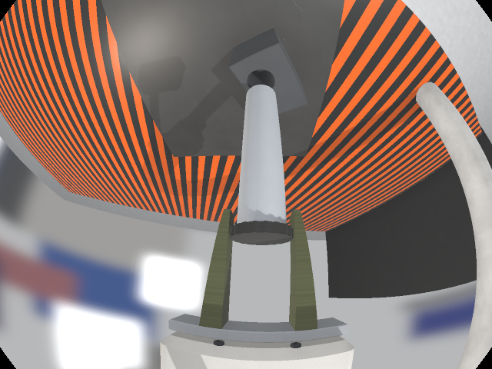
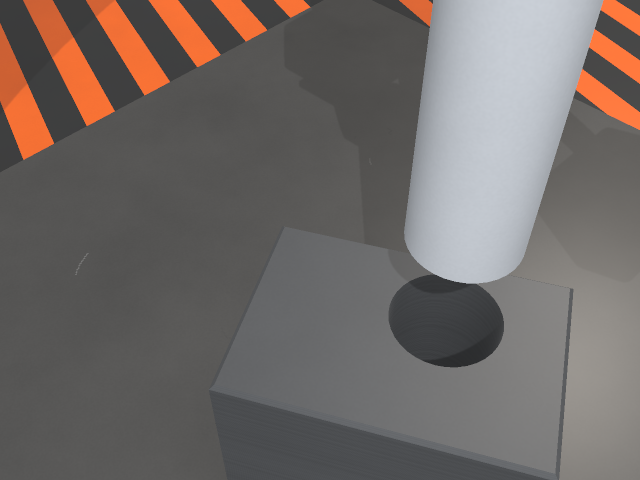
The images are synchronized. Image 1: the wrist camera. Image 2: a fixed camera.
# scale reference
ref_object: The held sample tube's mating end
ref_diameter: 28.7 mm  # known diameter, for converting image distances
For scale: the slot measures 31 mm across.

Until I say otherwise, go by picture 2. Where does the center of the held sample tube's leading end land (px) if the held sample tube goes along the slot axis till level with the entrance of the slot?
(447, 316)
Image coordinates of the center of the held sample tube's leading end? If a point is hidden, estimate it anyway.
(463, 239)
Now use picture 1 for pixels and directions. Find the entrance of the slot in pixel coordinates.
(261, 81)
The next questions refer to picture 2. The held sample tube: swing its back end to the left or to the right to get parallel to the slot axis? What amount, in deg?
0°
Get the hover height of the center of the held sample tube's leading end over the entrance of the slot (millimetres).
31 mm
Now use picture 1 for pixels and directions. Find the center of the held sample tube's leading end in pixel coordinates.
(261, 96)
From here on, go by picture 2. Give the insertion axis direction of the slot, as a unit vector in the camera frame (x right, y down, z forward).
[0.00, 0.67, 0.74]
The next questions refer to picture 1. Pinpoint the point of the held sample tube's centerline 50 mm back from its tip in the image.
(261, 131)
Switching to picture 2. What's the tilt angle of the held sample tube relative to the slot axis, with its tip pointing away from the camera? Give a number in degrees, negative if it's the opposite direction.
0
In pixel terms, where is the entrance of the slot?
(445, 318)
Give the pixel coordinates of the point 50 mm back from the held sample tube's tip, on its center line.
(502, 59)
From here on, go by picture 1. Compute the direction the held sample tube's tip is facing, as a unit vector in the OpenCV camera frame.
[0.04, -0.88, 0.48]
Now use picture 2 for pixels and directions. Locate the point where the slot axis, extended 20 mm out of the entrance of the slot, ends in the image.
(456, 270)
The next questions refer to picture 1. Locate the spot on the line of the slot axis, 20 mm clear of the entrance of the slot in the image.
(261, 90)
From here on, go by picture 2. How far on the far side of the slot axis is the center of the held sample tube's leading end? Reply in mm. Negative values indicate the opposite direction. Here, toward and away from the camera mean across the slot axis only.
1
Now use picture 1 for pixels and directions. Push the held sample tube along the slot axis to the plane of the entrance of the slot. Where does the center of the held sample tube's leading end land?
(260, 81)
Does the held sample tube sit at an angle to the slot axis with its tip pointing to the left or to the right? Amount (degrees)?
0°
